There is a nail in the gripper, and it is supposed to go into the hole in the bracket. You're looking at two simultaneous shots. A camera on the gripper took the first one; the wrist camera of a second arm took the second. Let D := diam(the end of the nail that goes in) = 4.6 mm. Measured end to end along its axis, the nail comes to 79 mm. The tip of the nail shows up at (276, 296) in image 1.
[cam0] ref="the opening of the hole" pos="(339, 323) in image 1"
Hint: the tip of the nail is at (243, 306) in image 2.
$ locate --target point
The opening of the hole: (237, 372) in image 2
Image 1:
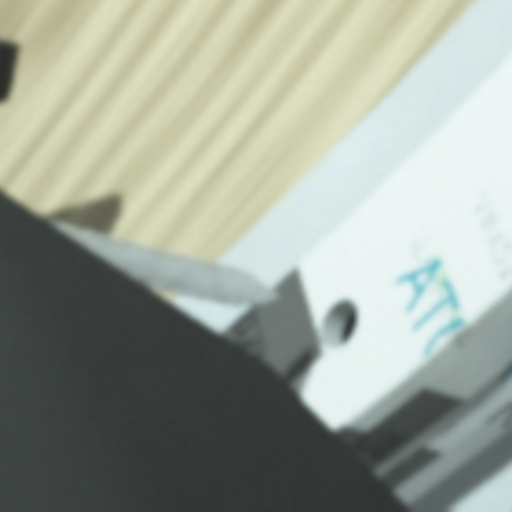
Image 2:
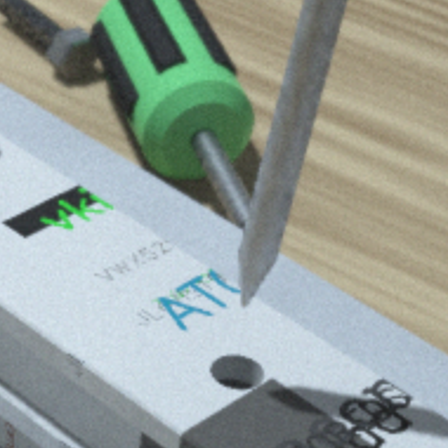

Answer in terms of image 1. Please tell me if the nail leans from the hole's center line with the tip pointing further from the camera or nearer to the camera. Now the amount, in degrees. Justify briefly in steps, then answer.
If it were straight, the nail would be seen about 51° from end-on
It's seen about 40° from end-on
Its back end leans 51 - 40 = 11° nearer to the camera, so its tip points further from the camera
Answer: Further, 11°
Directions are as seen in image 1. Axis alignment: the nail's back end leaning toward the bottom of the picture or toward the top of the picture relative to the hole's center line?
Down
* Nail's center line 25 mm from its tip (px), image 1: (132, 263)
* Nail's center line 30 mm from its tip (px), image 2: (307, 68)
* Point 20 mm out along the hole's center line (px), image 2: (260, 241)
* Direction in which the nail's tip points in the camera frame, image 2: [-0.14, 0.84, 0.52]
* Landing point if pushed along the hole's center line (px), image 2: (232, 375)
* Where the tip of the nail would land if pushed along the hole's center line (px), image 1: (337, 318)
